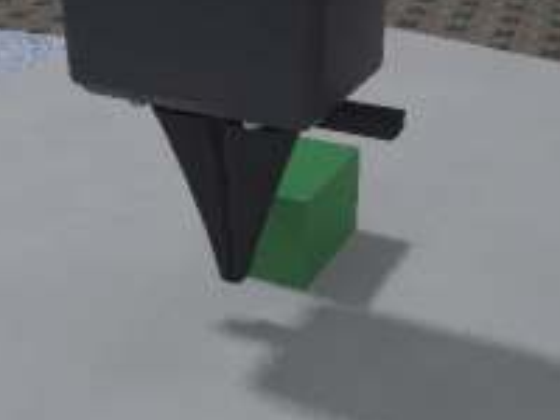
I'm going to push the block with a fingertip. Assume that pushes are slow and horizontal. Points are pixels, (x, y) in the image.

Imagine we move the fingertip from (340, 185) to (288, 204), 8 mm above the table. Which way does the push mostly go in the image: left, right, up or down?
left

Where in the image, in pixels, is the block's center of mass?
(298, 209)

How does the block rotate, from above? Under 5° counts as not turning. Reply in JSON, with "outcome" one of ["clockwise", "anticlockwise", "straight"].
{"outcome": "anticlockwise"}
